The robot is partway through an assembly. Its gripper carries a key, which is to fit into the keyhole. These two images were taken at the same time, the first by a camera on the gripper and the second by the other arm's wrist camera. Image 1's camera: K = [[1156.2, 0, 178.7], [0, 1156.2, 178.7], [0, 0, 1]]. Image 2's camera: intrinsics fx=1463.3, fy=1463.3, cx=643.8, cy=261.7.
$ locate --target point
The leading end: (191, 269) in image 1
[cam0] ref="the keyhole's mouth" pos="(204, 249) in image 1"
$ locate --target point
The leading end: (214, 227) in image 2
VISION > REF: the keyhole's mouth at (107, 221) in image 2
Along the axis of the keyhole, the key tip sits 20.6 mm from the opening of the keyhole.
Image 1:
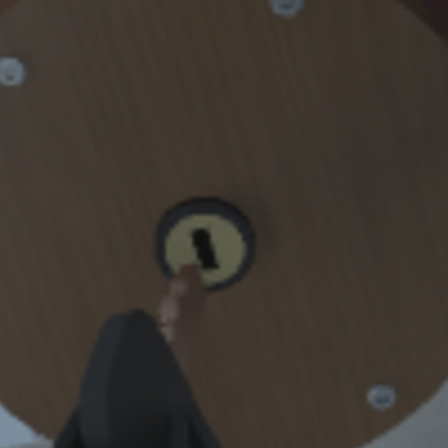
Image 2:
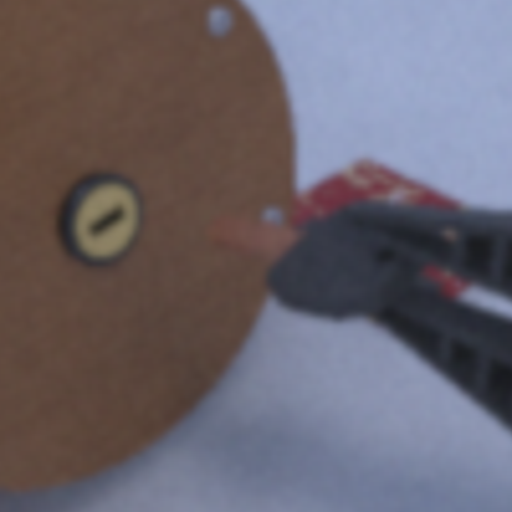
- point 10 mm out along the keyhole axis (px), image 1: (203, 277)
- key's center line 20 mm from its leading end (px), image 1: (170, 347)
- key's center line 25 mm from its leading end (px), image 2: (306, 247)
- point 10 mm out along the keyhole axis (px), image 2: (144, 233)
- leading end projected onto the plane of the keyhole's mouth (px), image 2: (137, 202)
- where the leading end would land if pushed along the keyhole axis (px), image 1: (194, 212)

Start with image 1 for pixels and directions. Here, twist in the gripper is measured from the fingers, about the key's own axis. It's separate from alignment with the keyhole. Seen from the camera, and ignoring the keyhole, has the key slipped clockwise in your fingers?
No

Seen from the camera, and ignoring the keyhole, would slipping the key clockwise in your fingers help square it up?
Yes

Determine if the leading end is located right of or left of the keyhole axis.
left

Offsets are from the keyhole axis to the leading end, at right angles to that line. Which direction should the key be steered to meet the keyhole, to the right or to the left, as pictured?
It should be steered to the right.

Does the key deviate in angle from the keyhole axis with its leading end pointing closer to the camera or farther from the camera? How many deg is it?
5° closer

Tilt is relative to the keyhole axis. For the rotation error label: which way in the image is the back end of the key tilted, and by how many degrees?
Left, 7°

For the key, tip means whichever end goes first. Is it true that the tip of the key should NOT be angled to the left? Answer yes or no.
no

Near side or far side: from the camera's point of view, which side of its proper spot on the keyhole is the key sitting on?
Near side

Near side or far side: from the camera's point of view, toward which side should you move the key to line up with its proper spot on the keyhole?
Far side

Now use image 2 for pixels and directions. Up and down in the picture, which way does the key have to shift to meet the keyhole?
Down

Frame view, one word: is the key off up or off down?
up

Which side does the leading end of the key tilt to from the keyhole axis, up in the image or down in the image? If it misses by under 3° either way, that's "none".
down
